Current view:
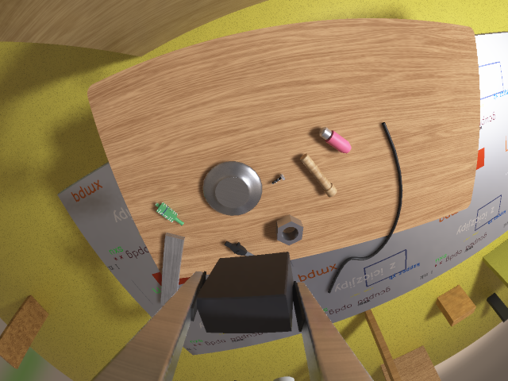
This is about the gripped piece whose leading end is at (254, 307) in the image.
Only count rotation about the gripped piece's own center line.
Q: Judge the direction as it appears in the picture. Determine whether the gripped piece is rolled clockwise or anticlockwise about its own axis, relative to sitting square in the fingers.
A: clockwise
